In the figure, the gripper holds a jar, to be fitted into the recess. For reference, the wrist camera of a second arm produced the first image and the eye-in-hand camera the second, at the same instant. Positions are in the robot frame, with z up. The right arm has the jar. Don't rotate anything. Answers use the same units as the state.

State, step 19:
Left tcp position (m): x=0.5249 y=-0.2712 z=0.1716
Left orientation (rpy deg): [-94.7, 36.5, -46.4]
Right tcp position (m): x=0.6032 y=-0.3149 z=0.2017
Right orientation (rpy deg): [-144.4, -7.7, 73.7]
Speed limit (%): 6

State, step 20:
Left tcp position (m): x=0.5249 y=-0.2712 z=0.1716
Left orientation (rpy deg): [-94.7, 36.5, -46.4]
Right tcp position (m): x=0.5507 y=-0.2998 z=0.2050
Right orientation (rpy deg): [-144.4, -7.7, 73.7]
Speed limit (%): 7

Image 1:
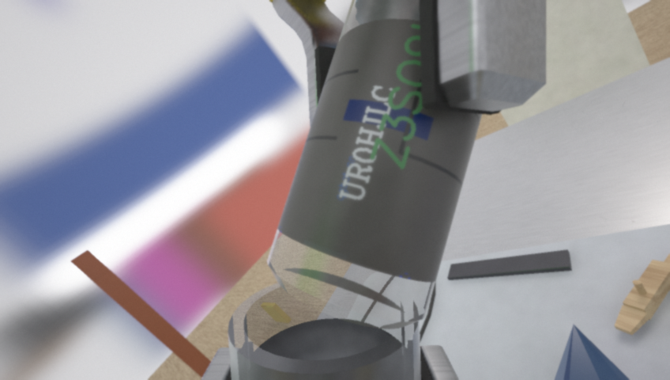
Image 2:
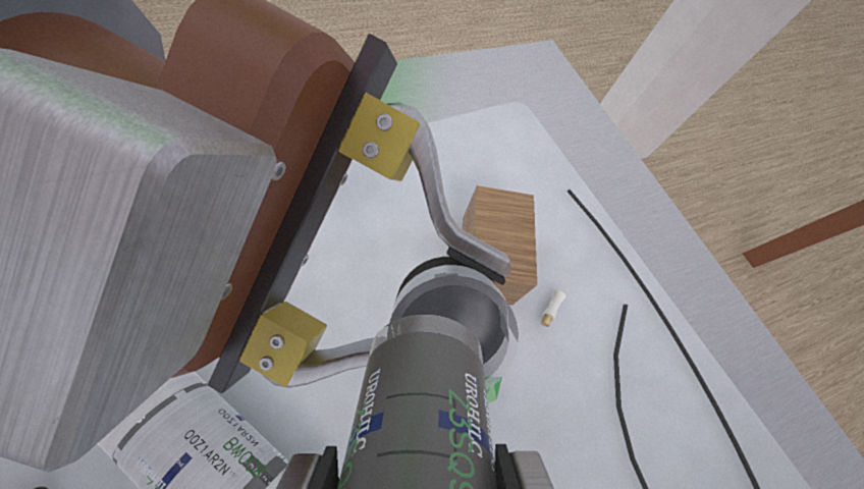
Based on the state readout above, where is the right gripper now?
x=0.5507 y=-0.2998 z=0.2050
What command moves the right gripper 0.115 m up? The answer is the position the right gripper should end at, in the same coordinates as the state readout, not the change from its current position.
x=0.5507 y=-0.2998 z=0.3200
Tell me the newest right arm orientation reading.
[-144.4, -7.7, 73.7]
